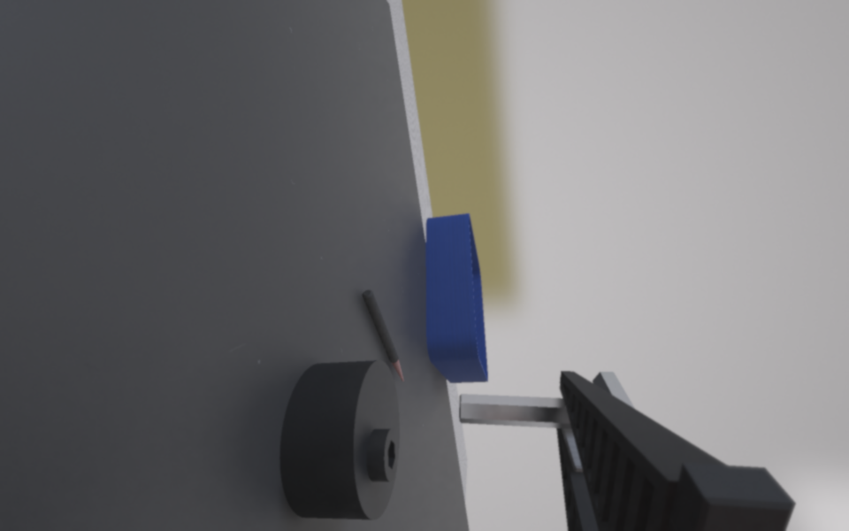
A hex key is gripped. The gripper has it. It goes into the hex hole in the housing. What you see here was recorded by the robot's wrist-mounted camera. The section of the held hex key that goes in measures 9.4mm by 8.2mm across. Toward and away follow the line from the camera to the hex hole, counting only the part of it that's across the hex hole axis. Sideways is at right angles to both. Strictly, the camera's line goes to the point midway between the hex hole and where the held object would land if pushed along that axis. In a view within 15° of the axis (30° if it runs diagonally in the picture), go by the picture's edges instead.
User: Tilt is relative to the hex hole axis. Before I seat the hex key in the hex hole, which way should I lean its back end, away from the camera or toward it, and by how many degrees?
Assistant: Toward the camera, by 6 degrees.
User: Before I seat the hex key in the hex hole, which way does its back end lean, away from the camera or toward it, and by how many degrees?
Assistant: Away from the camera, by 6 degrees.
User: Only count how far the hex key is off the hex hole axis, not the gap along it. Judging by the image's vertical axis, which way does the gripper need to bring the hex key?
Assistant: Down
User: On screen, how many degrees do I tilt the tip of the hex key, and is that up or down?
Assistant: 4°, down
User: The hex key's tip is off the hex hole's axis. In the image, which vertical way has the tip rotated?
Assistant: Up
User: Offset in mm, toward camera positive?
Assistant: 9 mm
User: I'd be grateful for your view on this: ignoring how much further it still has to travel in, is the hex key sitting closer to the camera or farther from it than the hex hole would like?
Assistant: closer
